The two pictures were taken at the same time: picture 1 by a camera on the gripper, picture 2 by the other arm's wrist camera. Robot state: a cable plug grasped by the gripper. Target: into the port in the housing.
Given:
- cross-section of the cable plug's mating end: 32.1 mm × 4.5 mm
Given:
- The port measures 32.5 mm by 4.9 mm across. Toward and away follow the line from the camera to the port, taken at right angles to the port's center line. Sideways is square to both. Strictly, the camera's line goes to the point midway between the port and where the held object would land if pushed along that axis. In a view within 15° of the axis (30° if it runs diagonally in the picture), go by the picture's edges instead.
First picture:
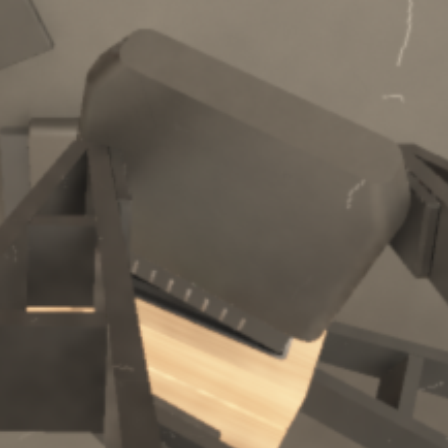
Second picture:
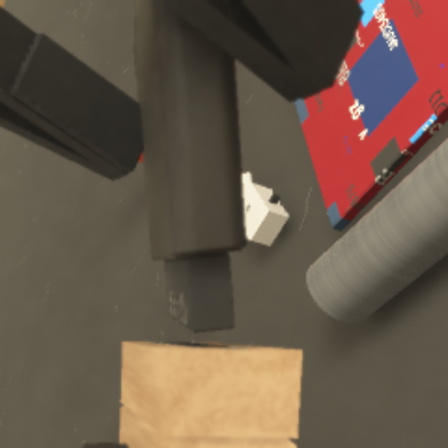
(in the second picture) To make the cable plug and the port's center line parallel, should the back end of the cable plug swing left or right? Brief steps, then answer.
Leading end at (197, 321)
30 mm back along its center line: (178, 72)
If it were straight, that would be at (207, 73)
The difference has a component of 29.2 px left
At about 8.47 px/mm, that's 29.2 / 8.47 = 3.4 mm
Its back end leans asin(3.4 / 30) = 7° that way, so its leading end points right
Final answer: right
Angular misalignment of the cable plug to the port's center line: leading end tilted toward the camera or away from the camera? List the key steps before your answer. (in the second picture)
If it were straight, the cable plug would be seen about 90° from end-on
It's seen about 86° from end-on
Its back end leans 90 - 86 = 4° toward the camera, so its leading end points away from the camera
Final answer: away
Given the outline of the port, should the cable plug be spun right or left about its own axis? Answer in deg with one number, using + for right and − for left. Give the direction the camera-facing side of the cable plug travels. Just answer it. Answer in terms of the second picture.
5
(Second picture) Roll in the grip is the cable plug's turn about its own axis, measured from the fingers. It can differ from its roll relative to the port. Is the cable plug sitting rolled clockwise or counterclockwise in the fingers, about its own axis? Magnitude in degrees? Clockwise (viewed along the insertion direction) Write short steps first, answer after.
Across its leading end, its midline runs from (178, 323) to (215, 319)
Square in the fingers, that would run from (182, 324) to (211, 319)
So it's rolled about 30° clockwise
Final answer: clockwise, 30°
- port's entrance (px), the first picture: (178, 297)
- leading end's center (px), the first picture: (182, 285)
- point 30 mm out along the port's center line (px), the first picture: (220, 158)
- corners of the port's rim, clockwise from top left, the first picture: (83, 243), (290, 330), (281, 356), (70, 266)
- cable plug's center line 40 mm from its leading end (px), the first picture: (249, 117)
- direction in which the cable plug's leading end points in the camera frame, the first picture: [-0.04, 0.58, 0.81]
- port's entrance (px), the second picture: (195, 345)
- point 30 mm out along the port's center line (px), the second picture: (205, 99)
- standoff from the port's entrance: 2.9 mm
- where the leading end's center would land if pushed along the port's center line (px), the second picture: (196, 345)
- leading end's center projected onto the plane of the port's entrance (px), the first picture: (178, 297)
